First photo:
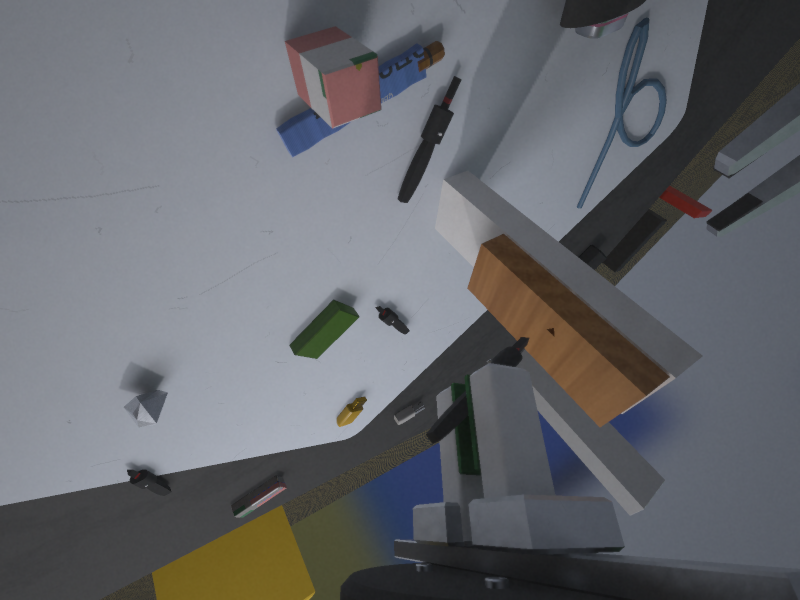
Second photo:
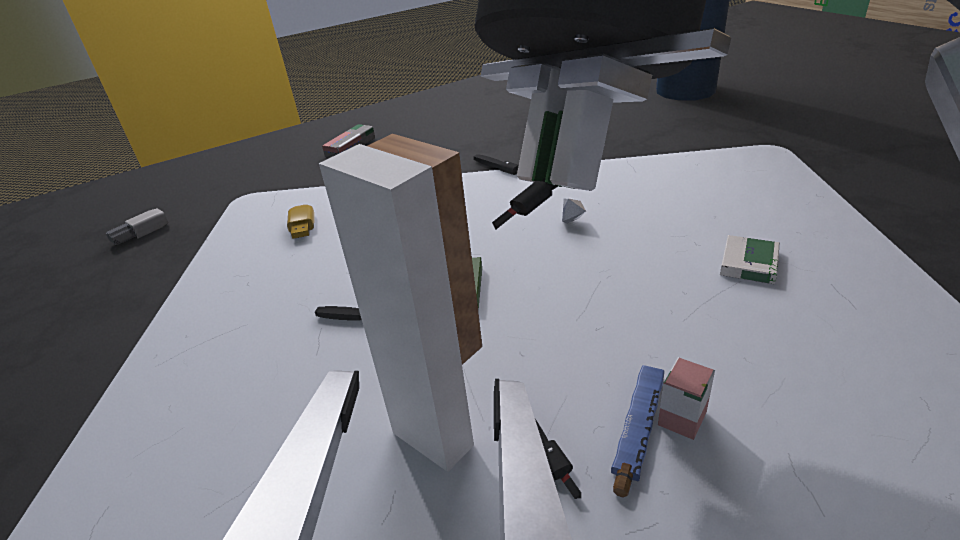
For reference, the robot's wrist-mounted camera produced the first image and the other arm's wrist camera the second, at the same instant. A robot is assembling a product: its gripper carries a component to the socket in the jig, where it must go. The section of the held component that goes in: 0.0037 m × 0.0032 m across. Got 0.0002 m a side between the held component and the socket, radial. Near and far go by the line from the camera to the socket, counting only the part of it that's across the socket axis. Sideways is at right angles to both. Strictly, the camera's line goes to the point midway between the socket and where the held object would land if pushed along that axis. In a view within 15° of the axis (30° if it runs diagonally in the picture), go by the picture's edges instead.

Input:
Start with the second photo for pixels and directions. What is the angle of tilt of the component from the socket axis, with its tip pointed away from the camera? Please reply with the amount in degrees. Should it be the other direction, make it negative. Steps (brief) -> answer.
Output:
Tip at (495, 226)
20 mm back along its center line: (532, 197)
If it were straight, that would be at (526, 204)
The difference has a component of 10.1 px closer to the camera
At about 1.76 px/mm, that's 10.1 / 1.76 = 5.7 mm
Its tail end leans asin(5.7 / 20) = 17° that way, so its tip points farther from the camera
Answer: 17
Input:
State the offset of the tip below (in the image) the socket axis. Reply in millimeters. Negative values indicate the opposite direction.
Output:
5.1
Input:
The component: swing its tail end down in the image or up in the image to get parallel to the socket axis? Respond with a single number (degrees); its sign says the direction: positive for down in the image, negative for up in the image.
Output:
3
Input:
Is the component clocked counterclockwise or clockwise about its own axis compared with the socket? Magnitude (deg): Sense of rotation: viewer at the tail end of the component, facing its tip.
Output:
Unclear from this view: somewhere between 31 degrees clockwise and 2 degrees counterclockwise. I'd look again from closer, or from another side.
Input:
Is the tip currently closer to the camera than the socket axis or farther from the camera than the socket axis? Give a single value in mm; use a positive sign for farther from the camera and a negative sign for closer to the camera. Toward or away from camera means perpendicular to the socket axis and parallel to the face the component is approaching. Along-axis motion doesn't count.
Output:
-5.0
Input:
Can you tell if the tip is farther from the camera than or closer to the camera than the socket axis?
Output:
closer
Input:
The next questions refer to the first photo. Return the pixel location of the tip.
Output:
(526, 339)
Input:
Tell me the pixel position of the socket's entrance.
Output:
(551, 331)
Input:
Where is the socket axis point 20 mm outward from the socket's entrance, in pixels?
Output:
(516, 353)
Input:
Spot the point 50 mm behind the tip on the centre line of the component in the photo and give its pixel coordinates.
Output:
(449, 420)
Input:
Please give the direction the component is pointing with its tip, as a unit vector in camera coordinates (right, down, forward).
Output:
[0.69, -0.43, 0.59]
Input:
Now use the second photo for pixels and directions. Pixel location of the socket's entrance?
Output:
(450, 241)
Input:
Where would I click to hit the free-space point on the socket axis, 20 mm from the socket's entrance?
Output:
(485, 217)
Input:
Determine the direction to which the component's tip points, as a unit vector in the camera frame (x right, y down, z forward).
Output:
[-0.73, 0.60, -0.32]
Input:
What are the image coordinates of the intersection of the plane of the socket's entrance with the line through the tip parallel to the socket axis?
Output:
(465, 248)
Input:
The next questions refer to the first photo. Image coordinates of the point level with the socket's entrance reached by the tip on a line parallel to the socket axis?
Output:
(557, 320)
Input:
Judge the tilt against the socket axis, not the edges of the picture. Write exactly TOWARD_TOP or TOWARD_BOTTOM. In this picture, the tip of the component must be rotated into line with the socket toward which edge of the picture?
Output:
TOWARD_BOTTOM
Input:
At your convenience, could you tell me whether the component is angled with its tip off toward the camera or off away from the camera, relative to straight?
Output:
Away
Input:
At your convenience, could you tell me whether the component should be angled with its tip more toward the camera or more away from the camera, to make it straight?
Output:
Toward
